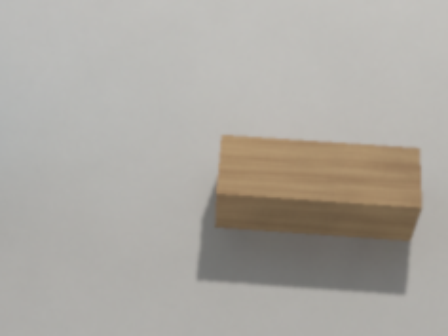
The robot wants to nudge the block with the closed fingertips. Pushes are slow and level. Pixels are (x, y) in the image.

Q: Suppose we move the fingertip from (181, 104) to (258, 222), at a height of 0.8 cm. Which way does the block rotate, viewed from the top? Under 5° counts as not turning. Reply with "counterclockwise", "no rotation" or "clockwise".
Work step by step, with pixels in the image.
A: In the image, it goes mostly down.
The center of mass is at (316, 188). Projected to the push's height, it's at (315, 192).
The push's line passes left of the center of mass.
Pushing down, left of the center of mass, turns it counterclockwise.
Answer: counterclockwise
